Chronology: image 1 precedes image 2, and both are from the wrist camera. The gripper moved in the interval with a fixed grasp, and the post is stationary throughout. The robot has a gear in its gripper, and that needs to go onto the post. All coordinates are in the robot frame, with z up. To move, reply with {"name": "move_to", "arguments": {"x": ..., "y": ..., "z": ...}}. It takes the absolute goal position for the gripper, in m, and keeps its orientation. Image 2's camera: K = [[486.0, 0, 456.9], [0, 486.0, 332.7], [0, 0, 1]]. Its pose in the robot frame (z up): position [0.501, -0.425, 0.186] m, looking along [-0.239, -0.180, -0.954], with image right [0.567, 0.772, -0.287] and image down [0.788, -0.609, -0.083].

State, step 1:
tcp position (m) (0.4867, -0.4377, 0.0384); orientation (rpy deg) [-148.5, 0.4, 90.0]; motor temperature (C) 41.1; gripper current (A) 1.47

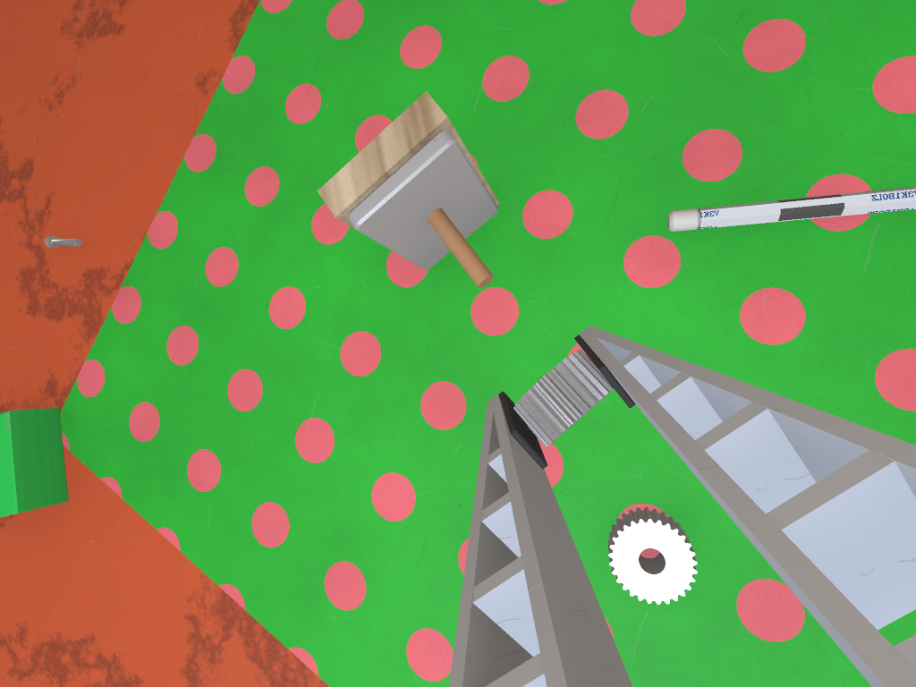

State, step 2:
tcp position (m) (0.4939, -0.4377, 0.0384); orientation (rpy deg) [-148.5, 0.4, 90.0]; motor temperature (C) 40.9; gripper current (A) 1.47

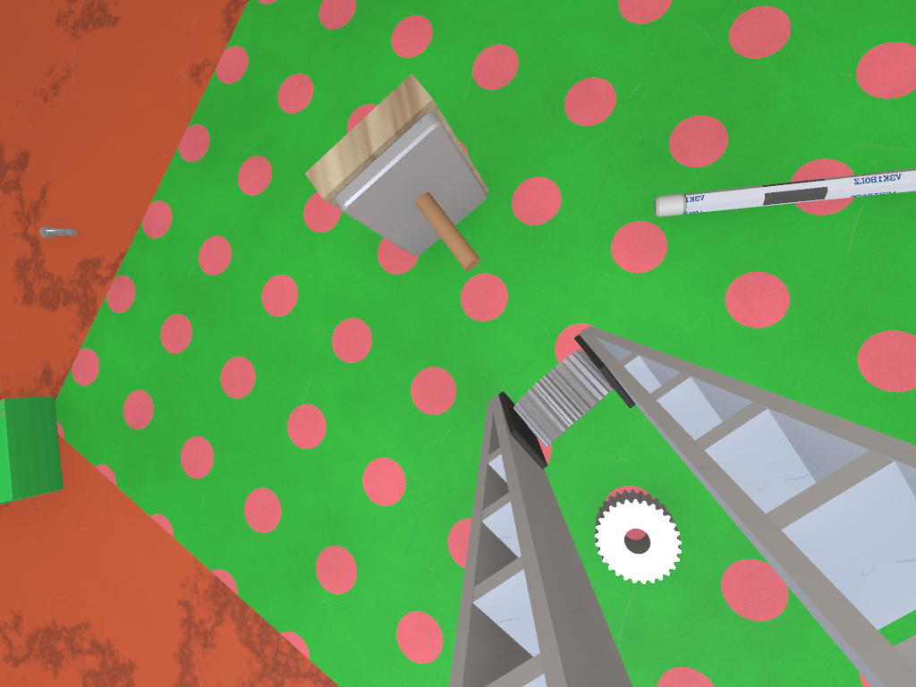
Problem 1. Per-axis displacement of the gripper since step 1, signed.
(0.0072, 0.0000, 0.0000)
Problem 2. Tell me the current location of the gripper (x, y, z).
(0.4939, -0.4377, 0.0384)
